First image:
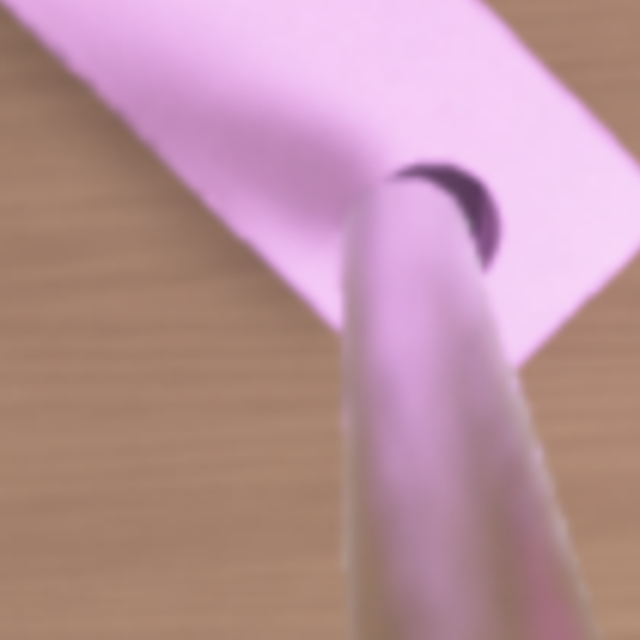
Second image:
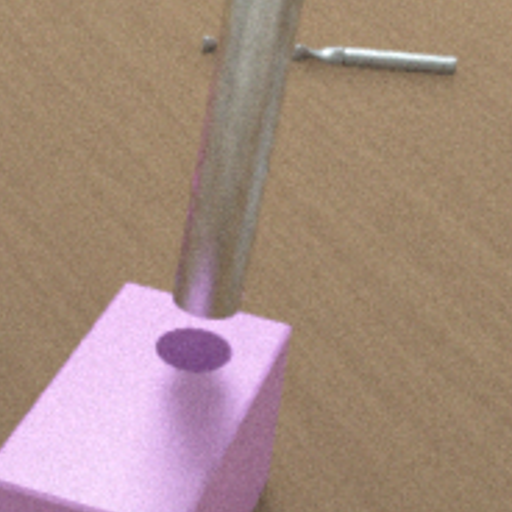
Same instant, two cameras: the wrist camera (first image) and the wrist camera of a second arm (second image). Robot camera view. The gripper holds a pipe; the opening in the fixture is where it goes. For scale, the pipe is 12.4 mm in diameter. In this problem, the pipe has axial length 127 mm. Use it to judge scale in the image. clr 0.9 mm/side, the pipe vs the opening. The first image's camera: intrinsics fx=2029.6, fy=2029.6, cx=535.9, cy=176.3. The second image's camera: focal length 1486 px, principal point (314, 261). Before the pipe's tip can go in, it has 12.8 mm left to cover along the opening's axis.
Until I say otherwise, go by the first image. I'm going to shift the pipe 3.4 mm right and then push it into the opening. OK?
Not yet. Swing the pipe's tail end 4° up in the image, pivoting on its tip. Then make that move, and push it straight in.
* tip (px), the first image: (404, 242)
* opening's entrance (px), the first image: (433, 229)
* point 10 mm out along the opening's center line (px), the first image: (438, 243)
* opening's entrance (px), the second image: (193, 349)
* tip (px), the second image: (206, 300)
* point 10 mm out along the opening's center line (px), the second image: (199, 303)
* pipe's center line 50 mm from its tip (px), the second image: (257, 37)
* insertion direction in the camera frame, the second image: [-0.14, 0.85, 0.51]
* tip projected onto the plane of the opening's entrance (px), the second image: (199, 360)
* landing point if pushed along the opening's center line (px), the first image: (399, 224)
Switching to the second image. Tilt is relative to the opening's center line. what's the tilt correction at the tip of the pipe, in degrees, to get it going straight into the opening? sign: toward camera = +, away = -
-2°
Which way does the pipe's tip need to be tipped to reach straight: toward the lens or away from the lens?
Away from the lens, by 2°.
